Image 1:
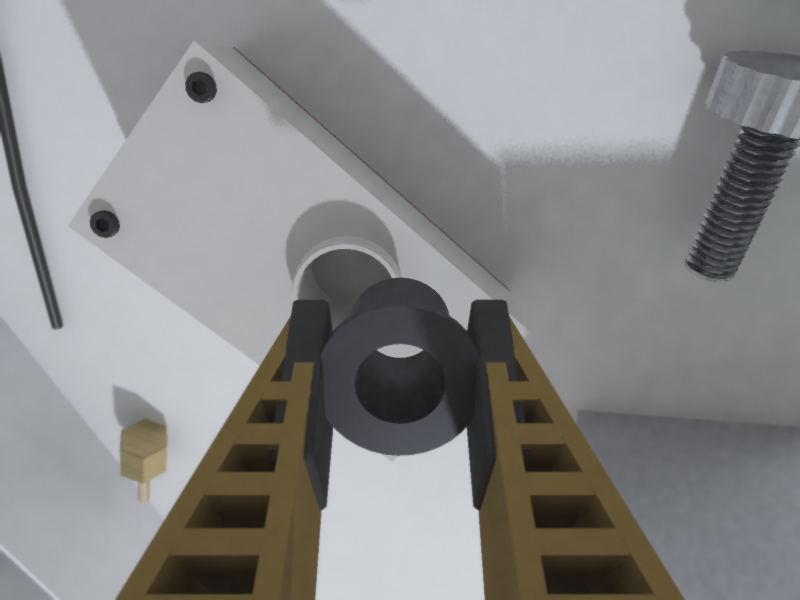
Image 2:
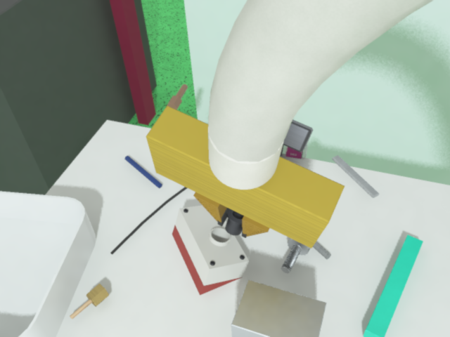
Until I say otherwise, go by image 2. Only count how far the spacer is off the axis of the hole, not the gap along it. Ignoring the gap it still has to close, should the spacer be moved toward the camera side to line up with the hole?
No

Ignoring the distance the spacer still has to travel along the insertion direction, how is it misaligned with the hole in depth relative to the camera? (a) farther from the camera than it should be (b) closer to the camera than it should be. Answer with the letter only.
b

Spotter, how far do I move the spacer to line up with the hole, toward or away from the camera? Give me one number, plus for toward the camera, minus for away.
-1.3 mm

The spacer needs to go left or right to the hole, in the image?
Left
